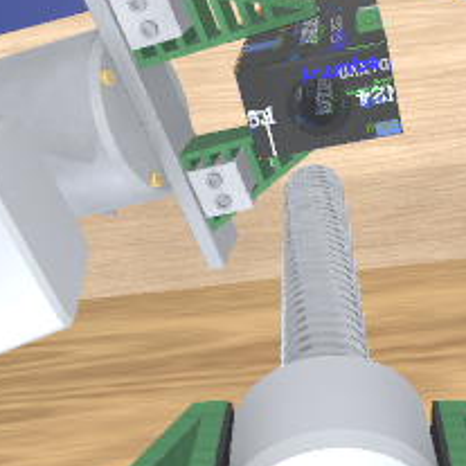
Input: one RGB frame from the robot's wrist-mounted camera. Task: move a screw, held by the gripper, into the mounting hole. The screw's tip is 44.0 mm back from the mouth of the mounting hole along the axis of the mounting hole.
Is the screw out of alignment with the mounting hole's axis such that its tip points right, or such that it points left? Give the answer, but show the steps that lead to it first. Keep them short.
Tip at (313, 189)
50 mm back along its center line: (325, 368)
If it were straight, that would be at (304, 370)
The difference has a component of 21.3 px right
At about 7.6 px/mm, that's 21.3 / 7.6 = 2.8 mm
Its rear end leans asin(2.8 / 50) = 3° that way, so its tip points left
Answer: left
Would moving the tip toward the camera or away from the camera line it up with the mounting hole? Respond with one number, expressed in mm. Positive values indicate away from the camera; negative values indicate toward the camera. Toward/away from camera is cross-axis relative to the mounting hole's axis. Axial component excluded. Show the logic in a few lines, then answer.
Tip at (313, 189), mounting hole at (319, 105)
Gap along the axis ≈ 44.0 mm
Pushed straight in, it lands at (318, 108)
Its miss has a component of 2.6 px away from the camera
Scale that way ≈ 3.64 px/mm
Offset = 2.6 / 3.64 = 0.7 mm
Answer: -0.7
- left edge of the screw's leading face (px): (284, 189)
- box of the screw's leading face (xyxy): [285, 163, 342, 214]
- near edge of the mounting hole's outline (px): (320, 81)
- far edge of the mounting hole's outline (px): (317, 128)
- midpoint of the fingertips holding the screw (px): (332, 417)
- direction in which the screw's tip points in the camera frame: [-0.05, -0.42, 0.91]
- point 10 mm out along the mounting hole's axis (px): (318, 120)
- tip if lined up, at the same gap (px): (315, 186)
